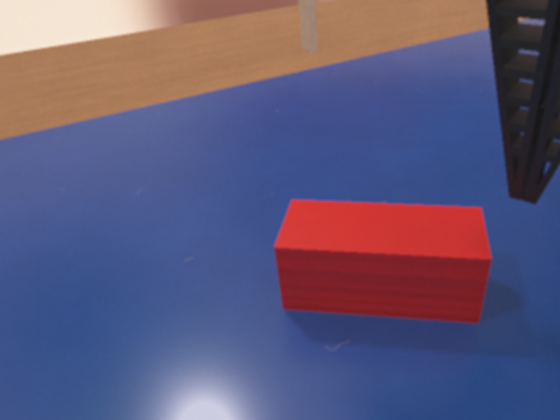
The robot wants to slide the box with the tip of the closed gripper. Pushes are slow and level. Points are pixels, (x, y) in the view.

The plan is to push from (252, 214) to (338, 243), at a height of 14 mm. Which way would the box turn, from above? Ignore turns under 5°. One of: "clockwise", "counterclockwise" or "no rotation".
no rotation
